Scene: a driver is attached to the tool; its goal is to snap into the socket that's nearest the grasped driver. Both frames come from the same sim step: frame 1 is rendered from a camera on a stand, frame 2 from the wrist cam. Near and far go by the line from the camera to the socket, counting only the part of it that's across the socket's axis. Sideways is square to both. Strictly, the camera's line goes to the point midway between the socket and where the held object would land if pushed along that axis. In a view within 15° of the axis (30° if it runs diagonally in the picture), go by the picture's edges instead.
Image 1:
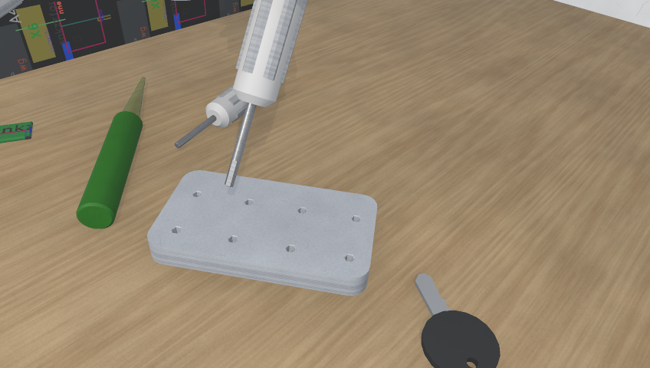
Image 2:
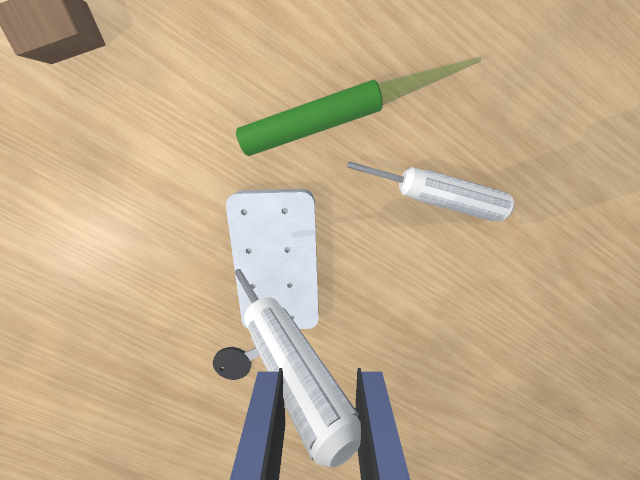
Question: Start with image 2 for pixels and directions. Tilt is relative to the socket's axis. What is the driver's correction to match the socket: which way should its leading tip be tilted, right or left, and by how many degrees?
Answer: Right, 31 degrees
